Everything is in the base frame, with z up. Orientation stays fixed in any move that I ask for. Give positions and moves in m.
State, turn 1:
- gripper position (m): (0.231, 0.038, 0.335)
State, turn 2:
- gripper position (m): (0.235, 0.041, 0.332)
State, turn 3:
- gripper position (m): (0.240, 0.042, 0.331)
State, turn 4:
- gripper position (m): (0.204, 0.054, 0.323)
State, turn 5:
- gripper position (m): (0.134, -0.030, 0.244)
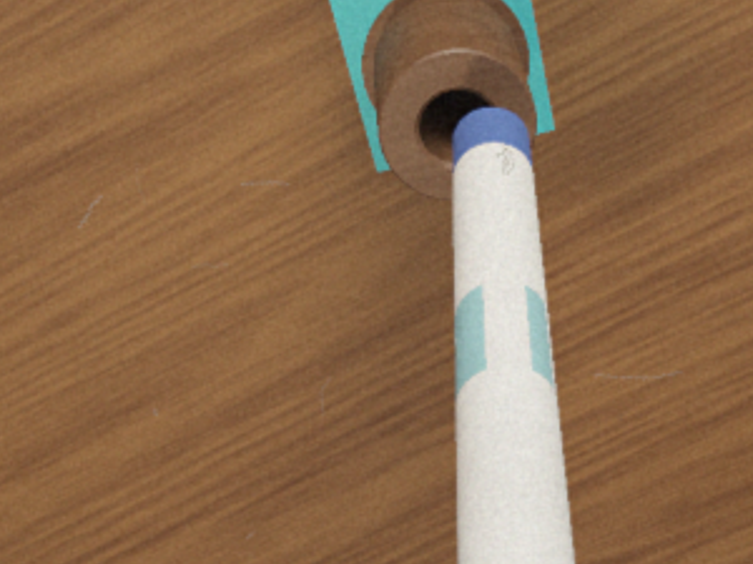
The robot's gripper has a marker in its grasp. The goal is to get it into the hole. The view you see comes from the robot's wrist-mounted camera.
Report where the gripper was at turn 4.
(0.204, 0.054, 0.323)
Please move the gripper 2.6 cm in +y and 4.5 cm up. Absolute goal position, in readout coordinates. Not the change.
(0.134, -0.004, 0.289)
